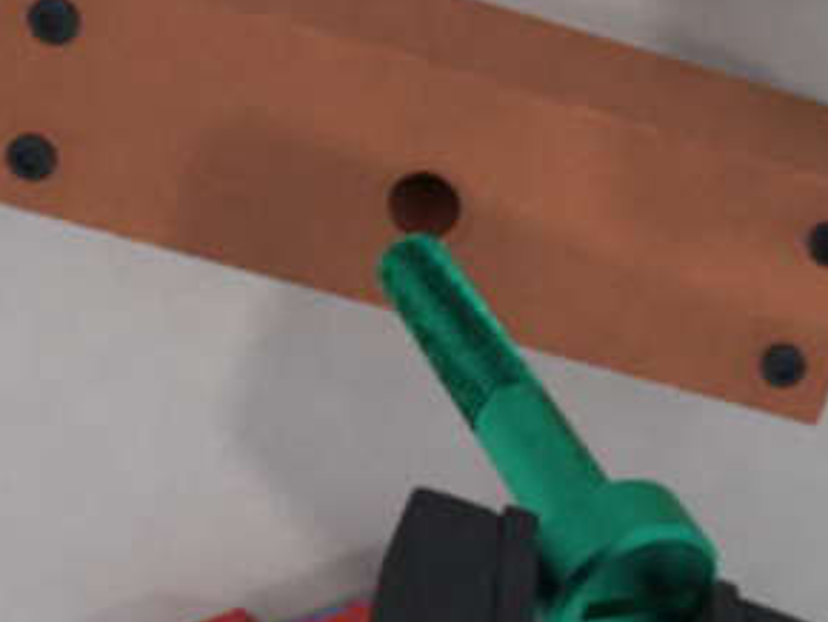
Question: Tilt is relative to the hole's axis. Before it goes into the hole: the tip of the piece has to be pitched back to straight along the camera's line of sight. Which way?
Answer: Away from the lens

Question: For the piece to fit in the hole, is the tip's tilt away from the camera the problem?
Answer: No

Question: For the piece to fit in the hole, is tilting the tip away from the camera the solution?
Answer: Yes

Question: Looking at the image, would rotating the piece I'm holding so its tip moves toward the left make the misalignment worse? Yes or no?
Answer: Yes

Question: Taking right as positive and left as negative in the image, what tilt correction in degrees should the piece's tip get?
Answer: 27°

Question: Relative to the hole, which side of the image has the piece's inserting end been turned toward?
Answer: Left

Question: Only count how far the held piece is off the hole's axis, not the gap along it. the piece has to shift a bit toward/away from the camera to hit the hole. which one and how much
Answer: away, 2.1 mm

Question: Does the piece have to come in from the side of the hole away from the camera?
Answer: No
